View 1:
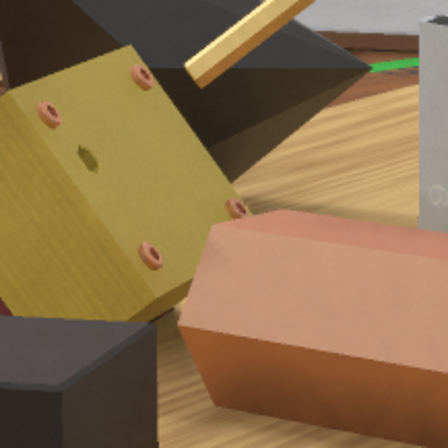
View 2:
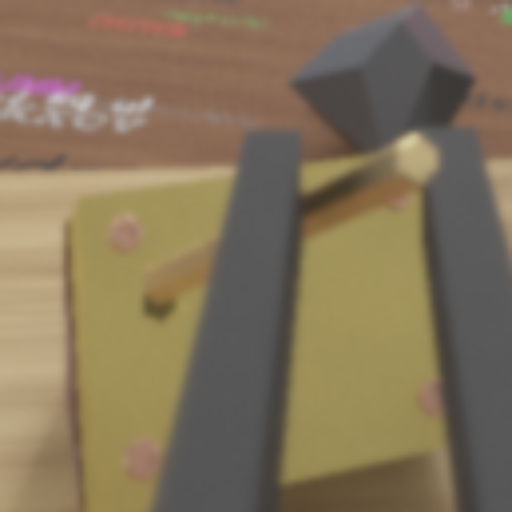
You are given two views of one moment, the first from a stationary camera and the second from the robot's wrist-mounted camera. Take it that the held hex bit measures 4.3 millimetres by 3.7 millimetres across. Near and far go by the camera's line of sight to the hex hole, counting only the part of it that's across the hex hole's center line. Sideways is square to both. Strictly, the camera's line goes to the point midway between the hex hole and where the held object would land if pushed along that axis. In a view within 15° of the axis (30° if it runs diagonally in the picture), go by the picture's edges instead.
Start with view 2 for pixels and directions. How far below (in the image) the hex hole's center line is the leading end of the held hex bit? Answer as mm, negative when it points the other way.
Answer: 0.6
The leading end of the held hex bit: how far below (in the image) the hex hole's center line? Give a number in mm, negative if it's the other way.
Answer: 0.6
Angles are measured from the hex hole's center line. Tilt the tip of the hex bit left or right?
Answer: Right
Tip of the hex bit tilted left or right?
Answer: Left
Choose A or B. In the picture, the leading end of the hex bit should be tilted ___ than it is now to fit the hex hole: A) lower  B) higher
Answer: B
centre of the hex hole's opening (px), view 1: [89, 159]
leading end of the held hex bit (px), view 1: [192, 76]
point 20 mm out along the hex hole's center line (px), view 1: [193, 78]
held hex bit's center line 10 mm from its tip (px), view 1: [249, 32]
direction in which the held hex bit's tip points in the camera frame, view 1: [-0.79, 0.59, 0.17]
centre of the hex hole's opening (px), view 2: [160, 300]
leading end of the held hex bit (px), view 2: [158, 283]
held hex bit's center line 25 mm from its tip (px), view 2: [263, 234]
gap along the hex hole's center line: 21.2 mm
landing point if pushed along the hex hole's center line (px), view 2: [137, 305]
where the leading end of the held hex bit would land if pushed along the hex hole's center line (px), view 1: [82, 163]
